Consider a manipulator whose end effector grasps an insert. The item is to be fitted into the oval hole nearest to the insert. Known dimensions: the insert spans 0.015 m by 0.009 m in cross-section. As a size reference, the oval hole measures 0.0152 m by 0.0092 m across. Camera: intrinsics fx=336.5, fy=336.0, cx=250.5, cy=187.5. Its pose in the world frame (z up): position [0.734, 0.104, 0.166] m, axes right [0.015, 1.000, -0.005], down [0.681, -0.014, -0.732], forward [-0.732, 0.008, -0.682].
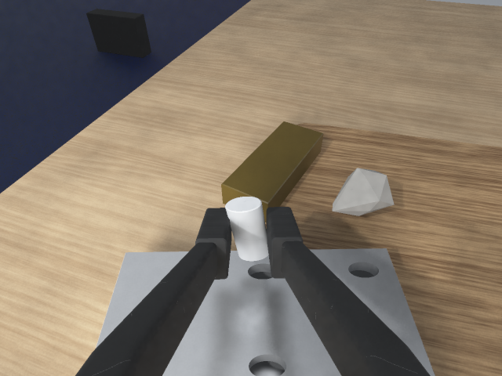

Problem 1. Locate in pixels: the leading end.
[254, 253]
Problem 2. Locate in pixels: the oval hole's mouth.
[263, 271]
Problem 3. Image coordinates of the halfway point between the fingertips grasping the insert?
[248, 224]
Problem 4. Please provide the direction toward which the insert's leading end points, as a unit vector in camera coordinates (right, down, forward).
[0.14, 0.72, 0.68]
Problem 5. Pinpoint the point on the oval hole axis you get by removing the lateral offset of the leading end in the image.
[263, 255]
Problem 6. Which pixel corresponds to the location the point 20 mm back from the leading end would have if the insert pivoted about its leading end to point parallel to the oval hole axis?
[254, 226]
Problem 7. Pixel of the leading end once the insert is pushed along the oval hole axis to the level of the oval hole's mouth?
[254, 269]
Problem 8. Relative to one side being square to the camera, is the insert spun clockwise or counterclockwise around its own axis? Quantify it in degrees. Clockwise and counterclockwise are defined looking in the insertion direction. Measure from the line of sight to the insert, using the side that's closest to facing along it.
9° clockwise
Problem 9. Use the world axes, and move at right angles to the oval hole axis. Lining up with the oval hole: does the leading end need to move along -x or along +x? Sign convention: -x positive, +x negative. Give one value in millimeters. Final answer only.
-1.3
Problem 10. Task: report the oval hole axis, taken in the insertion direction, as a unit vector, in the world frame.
[0.00, 0.00, -1.00]
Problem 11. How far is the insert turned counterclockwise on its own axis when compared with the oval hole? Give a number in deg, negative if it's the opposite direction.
0
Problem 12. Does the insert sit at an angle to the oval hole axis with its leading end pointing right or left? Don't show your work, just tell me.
right
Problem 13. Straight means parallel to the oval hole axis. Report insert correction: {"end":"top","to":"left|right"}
{"end":"top","to":"right"}
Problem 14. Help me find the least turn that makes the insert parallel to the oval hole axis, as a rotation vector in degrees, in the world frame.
[-8, 0, 0]
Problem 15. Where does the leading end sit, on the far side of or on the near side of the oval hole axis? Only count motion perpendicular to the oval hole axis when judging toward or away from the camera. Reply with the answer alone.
far side
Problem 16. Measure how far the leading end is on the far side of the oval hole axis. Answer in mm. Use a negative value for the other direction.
1.1
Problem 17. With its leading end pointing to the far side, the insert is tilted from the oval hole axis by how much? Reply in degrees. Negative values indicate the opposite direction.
1
